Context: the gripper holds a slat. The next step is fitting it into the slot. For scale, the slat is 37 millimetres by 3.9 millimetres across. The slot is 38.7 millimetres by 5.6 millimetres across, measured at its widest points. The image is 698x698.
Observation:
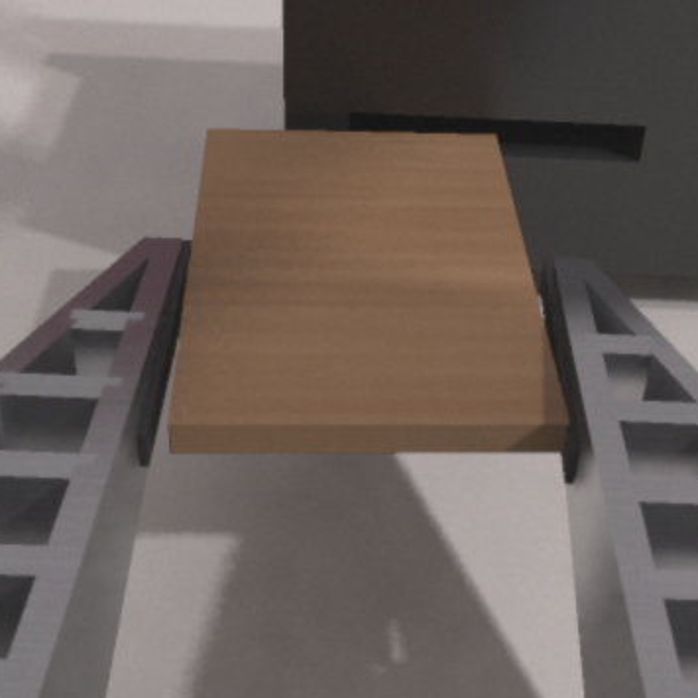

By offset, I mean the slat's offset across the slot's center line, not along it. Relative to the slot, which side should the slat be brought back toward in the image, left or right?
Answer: Right
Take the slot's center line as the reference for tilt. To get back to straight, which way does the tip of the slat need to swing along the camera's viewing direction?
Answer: Toward the camera
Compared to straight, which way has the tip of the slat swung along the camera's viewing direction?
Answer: Away from the camera
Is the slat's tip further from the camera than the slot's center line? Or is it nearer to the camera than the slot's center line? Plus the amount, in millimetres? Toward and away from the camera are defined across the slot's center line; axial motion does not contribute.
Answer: Nearer, 1 mm
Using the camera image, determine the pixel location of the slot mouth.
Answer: (496, 137)
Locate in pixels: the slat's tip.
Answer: (352, 144)
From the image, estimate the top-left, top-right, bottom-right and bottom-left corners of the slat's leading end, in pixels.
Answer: (207, 127), (495, 134), (492, 160), (208, 154)
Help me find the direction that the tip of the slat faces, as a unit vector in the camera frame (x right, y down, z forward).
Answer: [-0.08, -0.58, 0.81]
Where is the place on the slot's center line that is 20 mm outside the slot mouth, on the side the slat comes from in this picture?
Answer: (504, 224)
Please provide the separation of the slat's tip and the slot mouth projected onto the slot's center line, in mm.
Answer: 2 mm
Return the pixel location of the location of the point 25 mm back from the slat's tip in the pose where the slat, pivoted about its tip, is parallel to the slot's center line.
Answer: (344, 257)
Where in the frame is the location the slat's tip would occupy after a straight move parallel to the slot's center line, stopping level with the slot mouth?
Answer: (353, 135)
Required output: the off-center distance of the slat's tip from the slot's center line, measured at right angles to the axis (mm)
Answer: 19 mm
